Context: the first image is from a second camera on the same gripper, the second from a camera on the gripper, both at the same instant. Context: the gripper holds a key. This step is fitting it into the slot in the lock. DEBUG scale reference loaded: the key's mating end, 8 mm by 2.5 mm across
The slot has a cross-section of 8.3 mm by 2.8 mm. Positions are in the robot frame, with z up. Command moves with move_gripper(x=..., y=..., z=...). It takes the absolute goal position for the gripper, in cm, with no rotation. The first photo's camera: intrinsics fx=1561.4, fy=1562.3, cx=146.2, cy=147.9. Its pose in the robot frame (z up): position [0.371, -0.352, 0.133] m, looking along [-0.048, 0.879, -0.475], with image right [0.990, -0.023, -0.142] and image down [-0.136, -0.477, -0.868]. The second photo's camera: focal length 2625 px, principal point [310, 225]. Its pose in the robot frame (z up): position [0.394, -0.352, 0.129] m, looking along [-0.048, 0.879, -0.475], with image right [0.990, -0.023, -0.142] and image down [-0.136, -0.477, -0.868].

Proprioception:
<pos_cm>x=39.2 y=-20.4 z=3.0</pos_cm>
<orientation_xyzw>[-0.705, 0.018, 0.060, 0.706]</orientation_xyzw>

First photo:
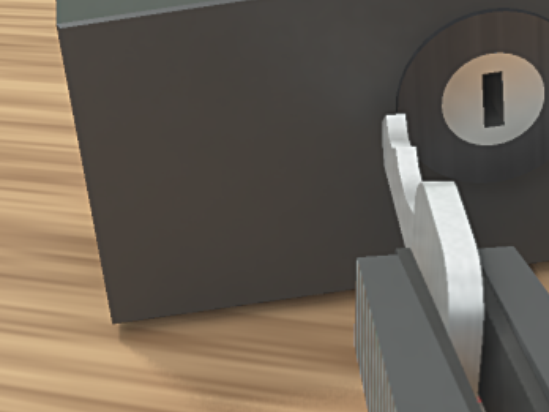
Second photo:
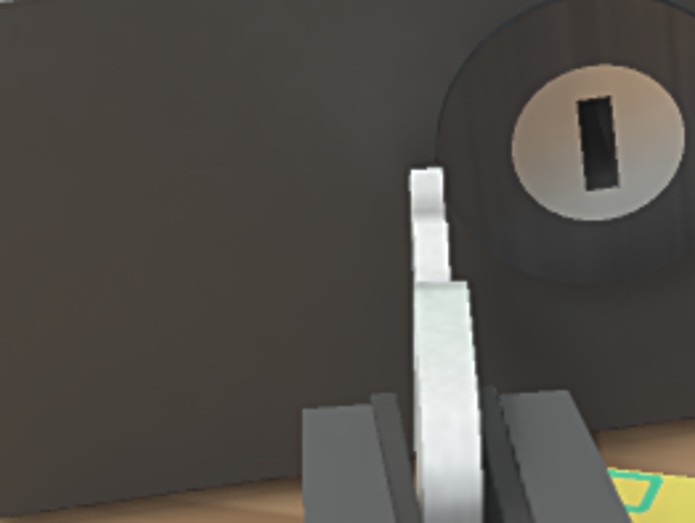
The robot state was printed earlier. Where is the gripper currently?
x=39.2 y=-20.4 z=3.0
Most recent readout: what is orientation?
[-0.705, 0.018, 0.060, 0.706]
